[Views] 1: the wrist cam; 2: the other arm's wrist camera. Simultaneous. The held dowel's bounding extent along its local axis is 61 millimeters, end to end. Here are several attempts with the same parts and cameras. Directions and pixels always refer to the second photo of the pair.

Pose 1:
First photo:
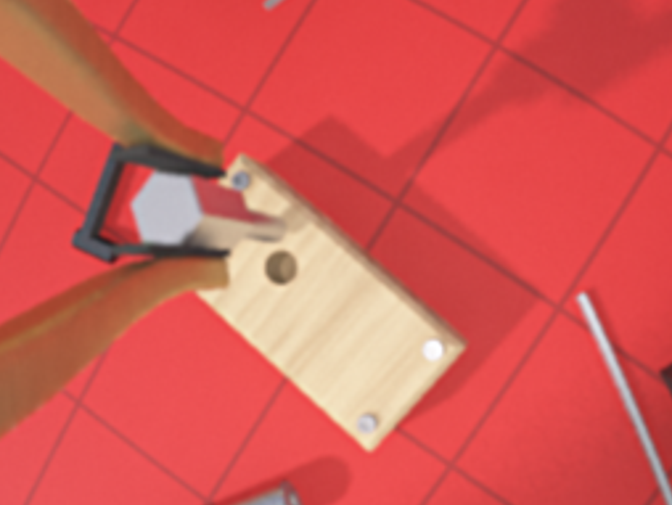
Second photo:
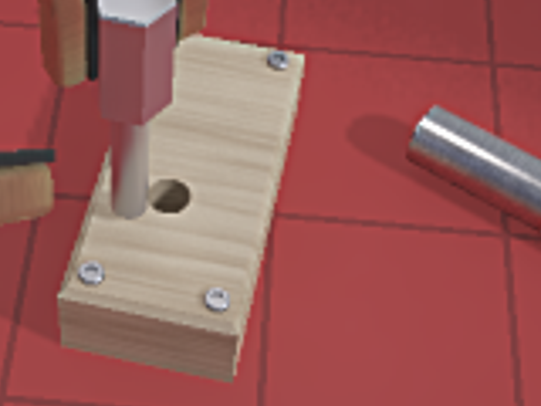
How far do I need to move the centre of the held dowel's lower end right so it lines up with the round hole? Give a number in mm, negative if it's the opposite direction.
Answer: +8.2
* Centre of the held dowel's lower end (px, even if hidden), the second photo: (128, 207)
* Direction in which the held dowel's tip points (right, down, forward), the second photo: [-0.03, 0.57, 0.82]
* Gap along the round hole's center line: 3.0 mm

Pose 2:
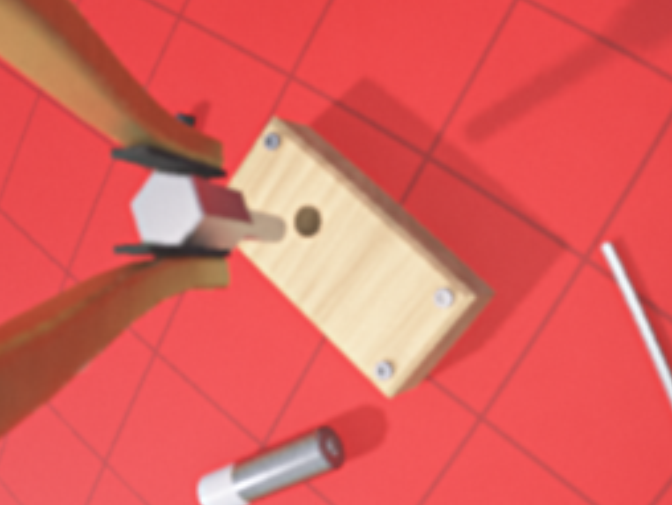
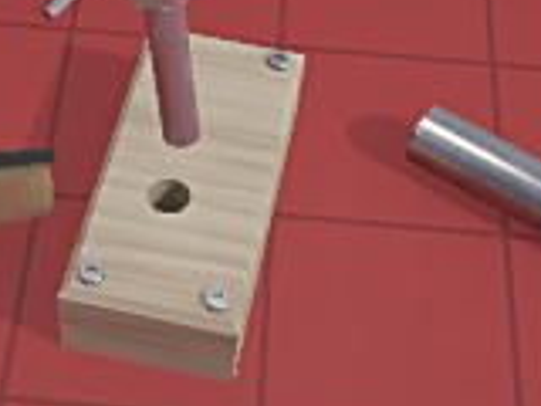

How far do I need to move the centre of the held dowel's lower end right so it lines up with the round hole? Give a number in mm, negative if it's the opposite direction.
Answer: -2.2
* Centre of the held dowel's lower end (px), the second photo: (182, 139)
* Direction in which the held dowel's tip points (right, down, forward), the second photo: [0.12, 0.74, 0.67]
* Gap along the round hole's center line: 17.0 mm

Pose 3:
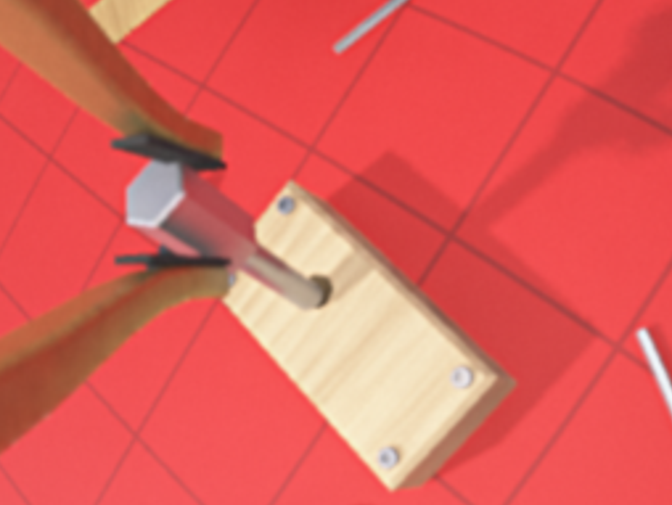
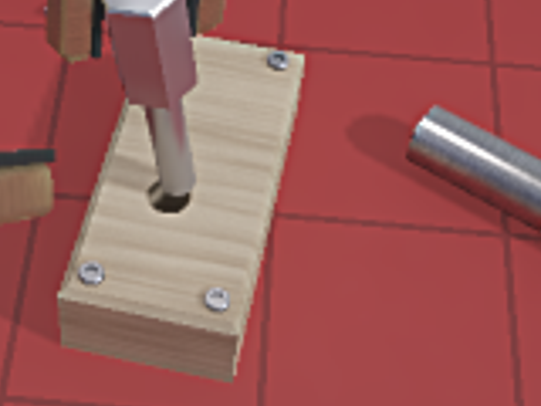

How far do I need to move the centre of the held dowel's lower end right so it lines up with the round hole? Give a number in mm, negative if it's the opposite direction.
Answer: -1.9
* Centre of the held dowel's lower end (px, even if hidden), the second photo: (178, 182)
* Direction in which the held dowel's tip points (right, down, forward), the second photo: [0.12, 0.52, 0.84]
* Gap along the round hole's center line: 3.0 mm
